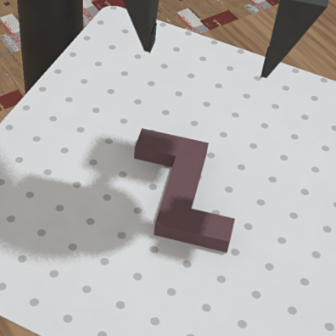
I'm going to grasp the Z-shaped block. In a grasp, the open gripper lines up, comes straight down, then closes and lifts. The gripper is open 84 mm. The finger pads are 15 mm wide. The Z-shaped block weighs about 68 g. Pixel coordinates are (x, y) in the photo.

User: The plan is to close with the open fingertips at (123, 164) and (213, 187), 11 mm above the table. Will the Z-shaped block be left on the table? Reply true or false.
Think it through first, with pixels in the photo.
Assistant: Way in: clear.
The fingers overlap it by 5 mm from their tips.
Width at the pads: 25 mm
Once gripped, the pads press on it head-on.
Weight: about 68 g
Center of mass: (182, 187), 6 mm horizontally from the middle of where it's gripped
The pads can hold that.
Answer: false
